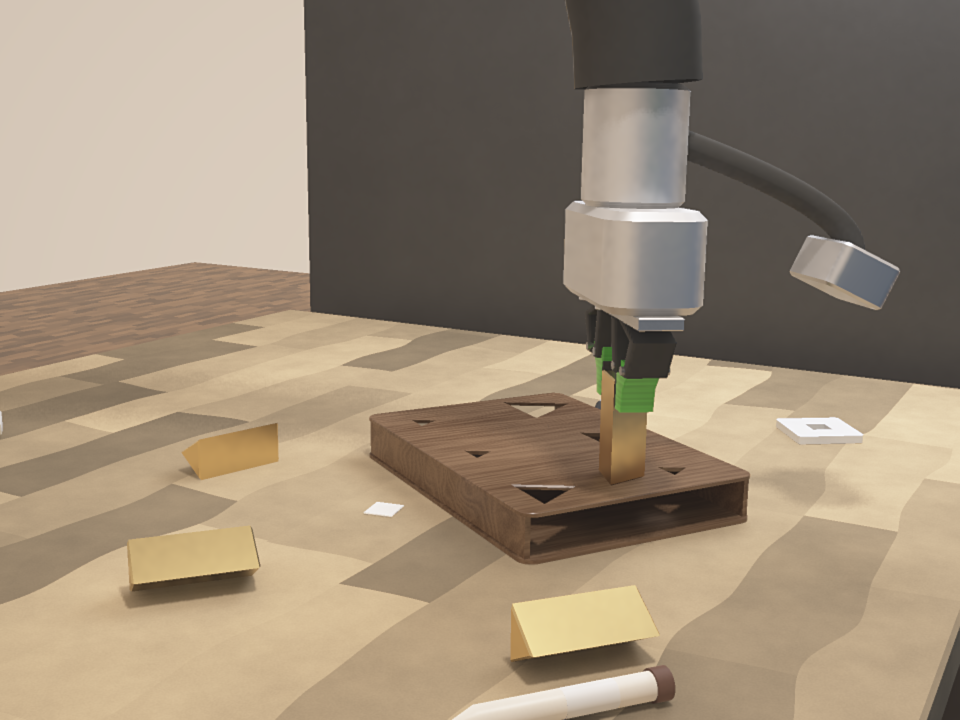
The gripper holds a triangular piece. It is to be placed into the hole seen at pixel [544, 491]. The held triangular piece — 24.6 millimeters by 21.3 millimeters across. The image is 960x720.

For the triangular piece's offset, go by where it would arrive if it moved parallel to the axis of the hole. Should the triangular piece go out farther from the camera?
No

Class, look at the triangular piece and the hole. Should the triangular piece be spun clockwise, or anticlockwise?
anticlockwise

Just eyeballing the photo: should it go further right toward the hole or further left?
It should go further left.
